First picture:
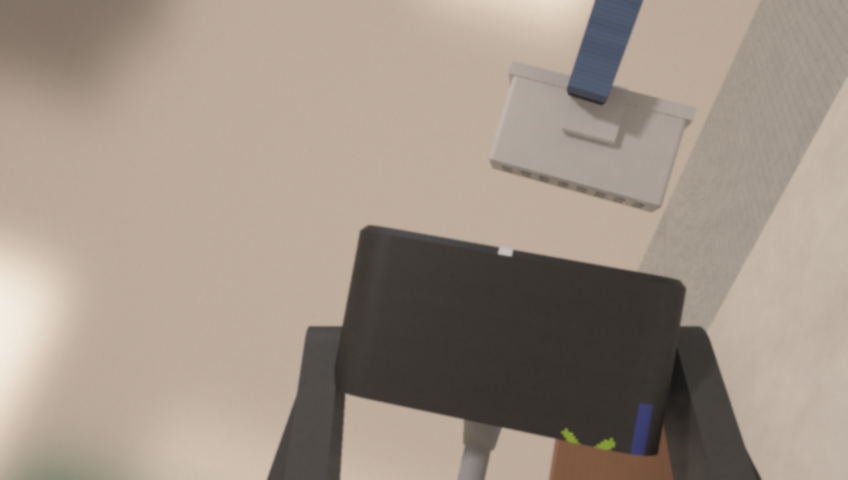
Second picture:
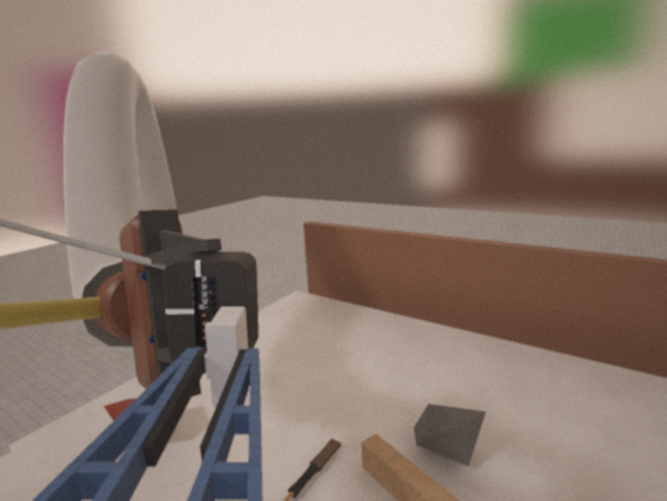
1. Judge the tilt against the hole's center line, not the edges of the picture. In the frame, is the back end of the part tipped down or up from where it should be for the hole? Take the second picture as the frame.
down
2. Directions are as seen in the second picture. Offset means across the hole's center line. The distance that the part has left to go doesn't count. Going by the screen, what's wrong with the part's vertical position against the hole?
It's low
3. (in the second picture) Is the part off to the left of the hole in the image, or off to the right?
It's off to the right.
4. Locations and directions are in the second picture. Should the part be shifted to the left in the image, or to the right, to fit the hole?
It should be shifted to the left.
